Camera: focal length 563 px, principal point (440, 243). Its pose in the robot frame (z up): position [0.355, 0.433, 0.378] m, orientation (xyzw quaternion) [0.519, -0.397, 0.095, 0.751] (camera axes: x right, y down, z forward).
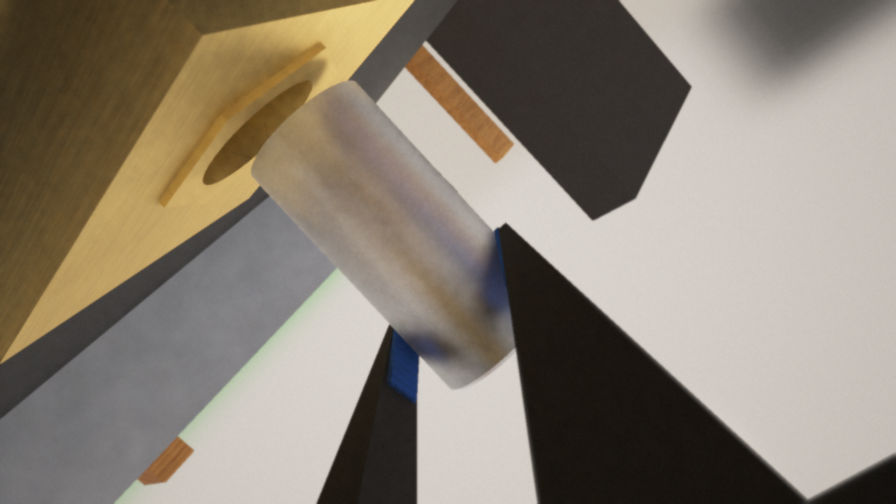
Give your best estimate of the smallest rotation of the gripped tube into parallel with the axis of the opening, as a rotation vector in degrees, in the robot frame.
[7, -2, 0]

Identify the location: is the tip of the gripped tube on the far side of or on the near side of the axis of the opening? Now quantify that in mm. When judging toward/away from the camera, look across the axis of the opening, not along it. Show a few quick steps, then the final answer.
Tip at (306, 131), opening at (259, 133)
Gap along the axis ≈ 7.1 mm
Pushed straight in, it lands at (287, 111)
Its miss has a component of 3.2 px to the far side
Scale that way ≈ 0.81 px/mm
Offset = 3.2 / 0.81 = 4.0 mm
=> far side, 4.0 mm

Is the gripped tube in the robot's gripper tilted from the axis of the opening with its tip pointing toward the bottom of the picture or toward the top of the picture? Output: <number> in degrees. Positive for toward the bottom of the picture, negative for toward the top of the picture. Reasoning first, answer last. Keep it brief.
Tip at (306, 131)
50 mm back along its center line: (434, 268)
If it were straight, that would be at (437, 262)
The difference has a component of 7.1 px toward the bottom of the picture
At about 3.65 px/mm, that's 7.1 / 3.65 = 1.9 mm
Its rear end leans asin(1.9 / 50) = 2° that way, so its tip points toward the top of the picture
=> -2

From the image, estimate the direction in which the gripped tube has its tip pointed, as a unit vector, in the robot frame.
[-0.03, -0.12, -0.99]

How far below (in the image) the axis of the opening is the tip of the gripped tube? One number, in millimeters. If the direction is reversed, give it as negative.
-9.1

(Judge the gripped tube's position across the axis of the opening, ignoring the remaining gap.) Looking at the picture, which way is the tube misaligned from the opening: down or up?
Up

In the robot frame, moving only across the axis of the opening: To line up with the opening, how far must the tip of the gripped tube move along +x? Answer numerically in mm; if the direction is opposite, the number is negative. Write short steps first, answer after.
Move toward the bottom of the picture ≈ 9.1 mm, along [-0.83, 0.55, 0.00]
Move to the far side ≈ -4.0 mm, along [-0.55, -0.83, 0.00]
x: 9.1 × -0.83 + -4.0 × -0.55 = -5.4 mm
=> -5.4

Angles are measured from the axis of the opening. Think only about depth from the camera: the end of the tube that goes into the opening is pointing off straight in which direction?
Away from the camera

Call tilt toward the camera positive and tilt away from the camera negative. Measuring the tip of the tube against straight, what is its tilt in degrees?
-7°
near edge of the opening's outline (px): (244, 122)
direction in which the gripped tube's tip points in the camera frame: [-0.68, -0.73, -0.02]
